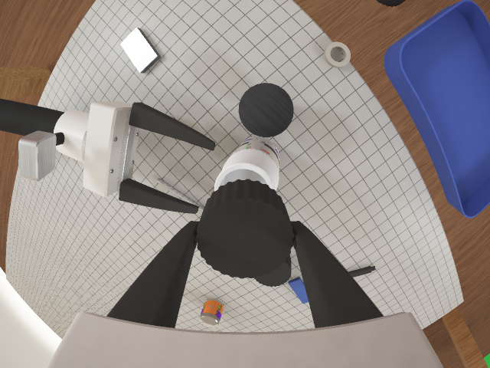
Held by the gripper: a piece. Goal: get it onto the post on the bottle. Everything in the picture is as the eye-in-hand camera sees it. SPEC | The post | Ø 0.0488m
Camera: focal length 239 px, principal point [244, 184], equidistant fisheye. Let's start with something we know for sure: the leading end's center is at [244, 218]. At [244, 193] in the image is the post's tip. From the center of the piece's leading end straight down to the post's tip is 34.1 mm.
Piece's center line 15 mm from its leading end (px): [244, 230]
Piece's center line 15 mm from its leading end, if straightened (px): [241, 230]
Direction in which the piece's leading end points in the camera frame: [0.00, -0.36, 0.93]

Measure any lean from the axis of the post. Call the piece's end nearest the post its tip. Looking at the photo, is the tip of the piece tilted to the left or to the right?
To the left.
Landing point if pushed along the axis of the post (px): [251, 197]

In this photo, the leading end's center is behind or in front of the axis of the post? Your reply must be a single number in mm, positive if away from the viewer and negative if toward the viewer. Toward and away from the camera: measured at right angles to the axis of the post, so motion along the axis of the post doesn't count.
1

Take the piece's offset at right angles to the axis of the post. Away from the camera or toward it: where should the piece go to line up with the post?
Toward it
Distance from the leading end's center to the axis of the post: 7 mm
